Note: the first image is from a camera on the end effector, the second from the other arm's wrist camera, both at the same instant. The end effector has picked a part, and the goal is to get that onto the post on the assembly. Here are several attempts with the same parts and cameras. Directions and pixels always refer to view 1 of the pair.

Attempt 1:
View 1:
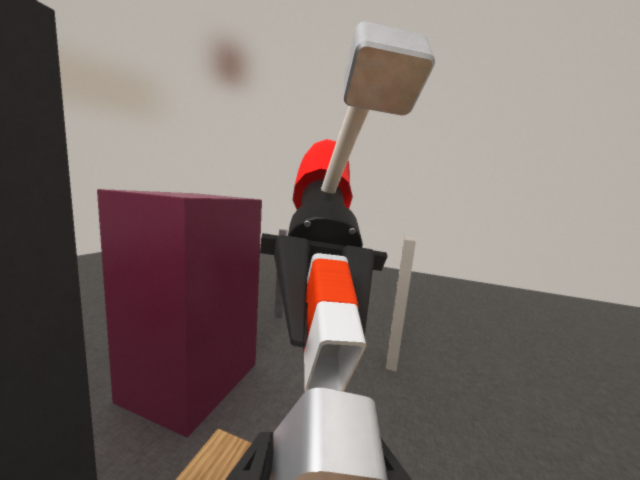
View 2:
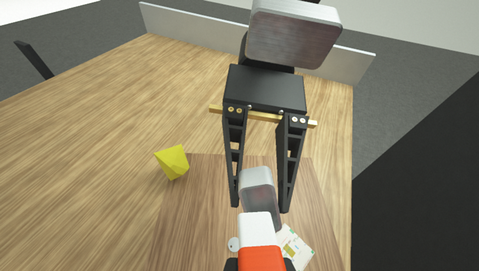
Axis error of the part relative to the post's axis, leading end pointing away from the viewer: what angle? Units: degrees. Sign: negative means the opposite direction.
+1
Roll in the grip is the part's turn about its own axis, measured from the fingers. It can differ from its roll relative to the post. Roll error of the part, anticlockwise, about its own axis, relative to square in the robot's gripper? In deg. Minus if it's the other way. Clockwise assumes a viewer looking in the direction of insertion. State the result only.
-22
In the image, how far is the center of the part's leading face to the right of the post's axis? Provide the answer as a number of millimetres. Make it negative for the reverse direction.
-8
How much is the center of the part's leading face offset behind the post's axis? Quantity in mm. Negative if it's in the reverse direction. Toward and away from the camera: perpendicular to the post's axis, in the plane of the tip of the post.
-2
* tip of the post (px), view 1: (332, 370)
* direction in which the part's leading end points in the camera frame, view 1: [0.00, -0.56, 0.83]
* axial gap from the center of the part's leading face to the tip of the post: 21 mm

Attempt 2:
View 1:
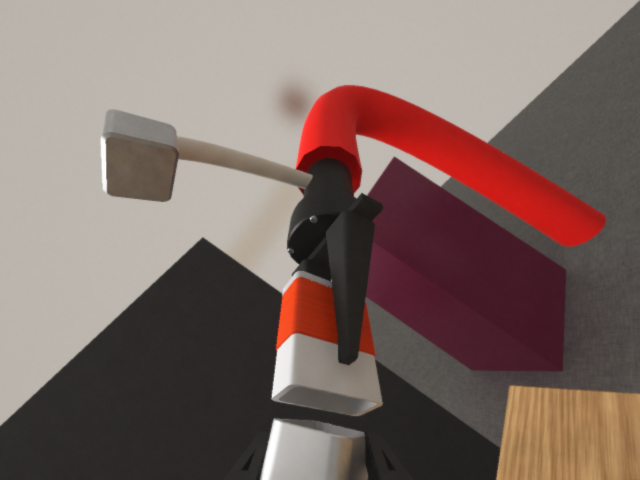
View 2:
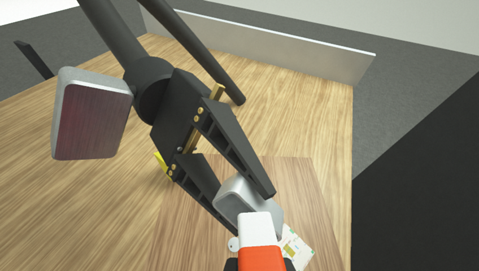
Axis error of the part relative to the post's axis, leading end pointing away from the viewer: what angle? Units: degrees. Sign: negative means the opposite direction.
-17
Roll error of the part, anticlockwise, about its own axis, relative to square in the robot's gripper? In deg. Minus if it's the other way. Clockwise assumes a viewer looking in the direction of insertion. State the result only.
+17
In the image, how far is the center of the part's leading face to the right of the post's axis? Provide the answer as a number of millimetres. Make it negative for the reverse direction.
0
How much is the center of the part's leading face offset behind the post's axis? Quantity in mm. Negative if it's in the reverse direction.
-5
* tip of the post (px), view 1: (328, 401)
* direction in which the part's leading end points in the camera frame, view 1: [0.18, -0.83, 0.53]
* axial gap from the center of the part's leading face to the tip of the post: 10 mm

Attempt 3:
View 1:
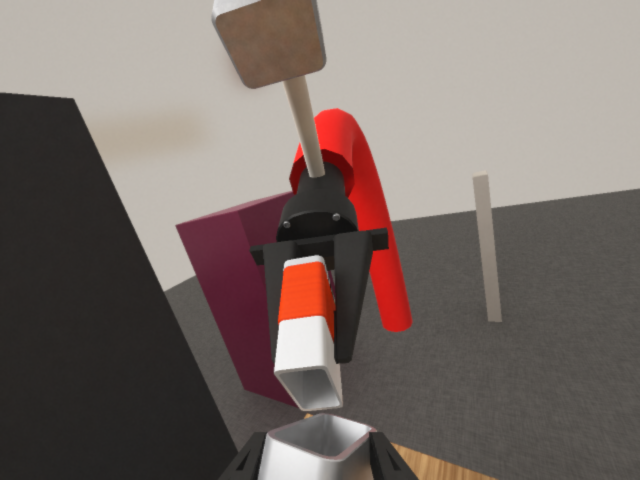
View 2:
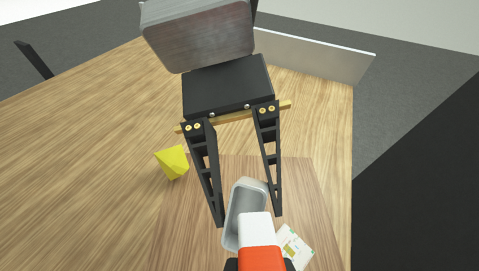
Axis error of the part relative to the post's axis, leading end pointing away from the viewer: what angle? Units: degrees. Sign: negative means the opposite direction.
-28
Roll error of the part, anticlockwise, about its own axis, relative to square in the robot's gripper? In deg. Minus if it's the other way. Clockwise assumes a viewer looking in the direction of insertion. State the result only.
+25
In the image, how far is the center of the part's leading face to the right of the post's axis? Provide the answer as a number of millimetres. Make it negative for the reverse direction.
+6
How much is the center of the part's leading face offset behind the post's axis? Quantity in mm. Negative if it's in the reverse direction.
-1
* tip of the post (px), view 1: (312, 391)
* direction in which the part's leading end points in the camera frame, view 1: [0.16, -0.91, 0.38]
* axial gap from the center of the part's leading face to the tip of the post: 14 mm

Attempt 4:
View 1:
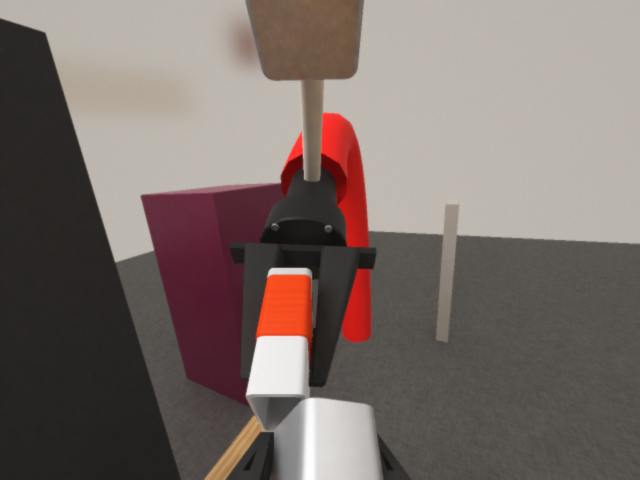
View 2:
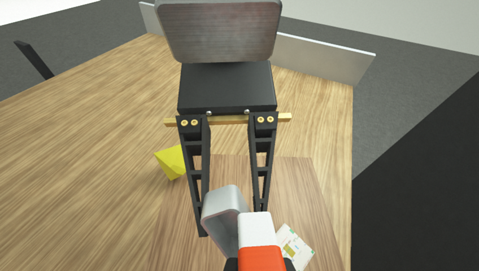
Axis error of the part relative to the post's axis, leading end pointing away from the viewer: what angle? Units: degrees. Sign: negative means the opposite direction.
0
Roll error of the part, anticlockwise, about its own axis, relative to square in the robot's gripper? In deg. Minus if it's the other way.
-21
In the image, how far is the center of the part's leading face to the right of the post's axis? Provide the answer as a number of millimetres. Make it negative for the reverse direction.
+14
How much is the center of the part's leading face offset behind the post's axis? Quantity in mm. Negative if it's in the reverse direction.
+1
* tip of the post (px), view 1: (281, 416)
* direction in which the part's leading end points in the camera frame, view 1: [0.00, -0.64, 0.77]
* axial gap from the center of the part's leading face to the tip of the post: 2 mm

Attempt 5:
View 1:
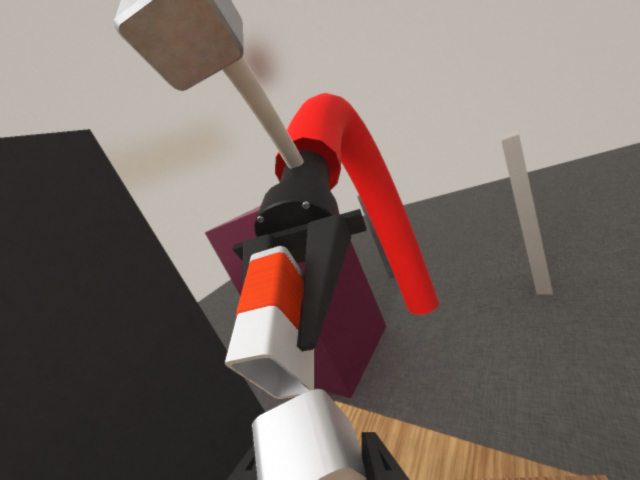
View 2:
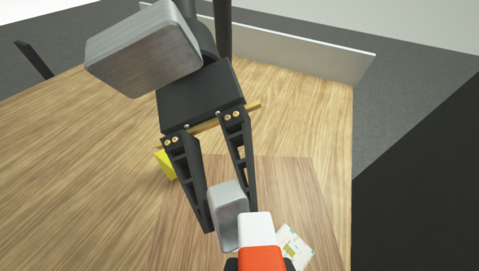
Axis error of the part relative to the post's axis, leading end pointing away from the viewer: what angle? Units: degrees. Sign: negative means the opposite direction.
+7
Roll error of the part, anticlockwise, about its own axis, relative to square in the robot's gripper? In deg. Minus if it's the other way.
+19
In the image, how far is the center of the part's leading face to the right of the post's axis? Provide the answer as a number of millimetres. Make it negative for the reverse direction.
+16
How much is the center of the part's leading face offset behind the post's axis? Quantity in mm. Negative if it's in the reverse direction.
+2
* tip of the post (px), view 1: (273, 379)
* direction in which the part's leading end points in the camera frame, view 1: [-0.31, -0.56, 0.77]
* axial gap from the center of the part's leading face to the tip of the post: 15 mm
